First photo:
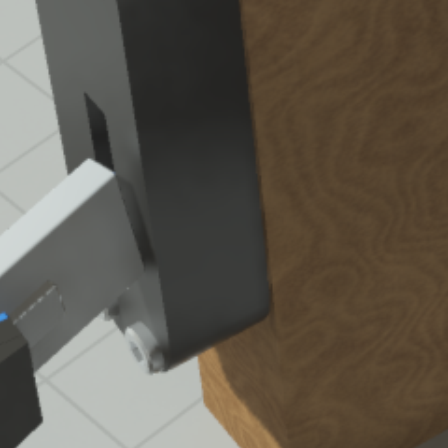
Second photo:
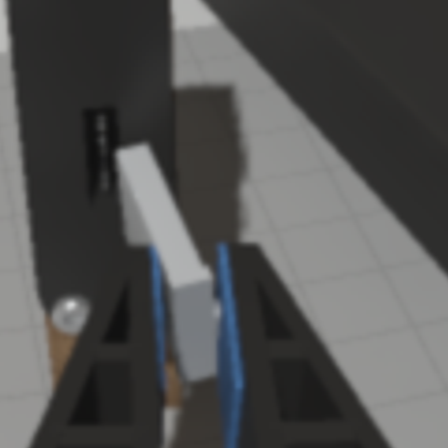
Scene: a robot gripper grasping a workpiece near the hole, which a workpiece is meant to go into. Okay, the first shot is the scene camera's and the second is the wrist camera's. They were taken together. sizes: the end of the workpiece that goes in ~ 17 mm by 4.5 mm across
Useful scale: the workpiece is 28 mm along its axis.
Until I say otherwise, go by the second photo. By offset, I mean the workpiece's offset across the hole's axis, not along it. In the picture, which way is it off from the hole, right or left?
right
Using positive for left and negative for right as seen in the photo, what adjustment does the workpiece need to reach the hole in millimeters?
+5 mm
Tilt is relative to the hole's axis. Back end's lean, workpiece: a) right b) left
a
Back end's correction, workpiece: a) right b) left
b
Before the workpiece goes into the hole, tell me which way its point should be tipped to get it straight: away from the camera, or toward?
Away
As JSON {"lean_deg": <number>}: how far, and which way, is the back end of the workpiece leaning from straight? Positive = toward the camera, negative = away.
{"lean_deg": -4}
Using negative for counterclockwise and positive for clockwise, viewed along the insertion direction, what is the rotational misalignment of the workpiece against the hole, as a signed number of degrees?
-3°
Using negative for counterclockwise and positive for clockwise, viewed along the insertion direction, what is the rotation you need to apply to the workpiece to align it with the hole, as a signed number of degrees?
+3°
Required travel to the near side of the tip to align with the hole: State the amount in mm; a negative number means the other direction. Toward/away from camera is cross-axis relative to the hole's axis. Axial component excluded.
5
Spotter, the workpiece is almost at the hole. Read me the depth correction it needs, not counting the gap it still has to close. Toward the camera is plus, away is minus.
+5 mm
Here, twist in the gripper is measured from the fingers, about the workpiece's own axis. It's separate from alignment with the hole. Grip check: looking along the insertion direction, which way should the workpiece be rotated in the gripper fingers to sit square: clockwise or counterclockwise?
Clockwise
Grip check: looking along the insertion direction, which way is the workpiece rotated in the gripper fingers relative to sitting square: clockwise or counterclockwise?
Counterclockwise
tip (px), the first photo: (118, 215)
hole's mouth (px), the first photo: (103, 156)
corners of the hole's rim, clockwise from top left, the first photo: (83, 90), (105, 114), (122, 221), (101, 197)
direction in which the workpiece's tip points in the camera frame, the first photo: [0.70, -0.64, 0.32]
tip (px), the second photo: (136, 191)
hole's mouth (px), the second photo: (103, 159)
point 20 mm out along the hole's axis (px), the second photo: (102, 251)
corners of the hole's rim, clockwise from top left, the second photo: (82, 108), (117, 106), (122, 207), (89, 208)
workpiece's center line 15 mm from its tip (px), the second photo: (166, 264)
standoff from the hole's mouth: 1 mm
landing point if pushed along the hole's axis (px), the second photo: (136, 186)
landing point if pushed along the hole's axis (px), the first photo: (128, 210)
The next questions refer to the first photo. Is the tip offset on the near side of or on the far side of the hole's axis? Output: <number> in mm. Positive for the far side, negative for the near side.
1
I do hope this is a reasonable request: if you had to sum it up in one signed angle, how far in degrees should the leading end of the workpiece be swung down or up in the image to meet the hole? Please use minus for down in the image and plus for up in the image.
-13°
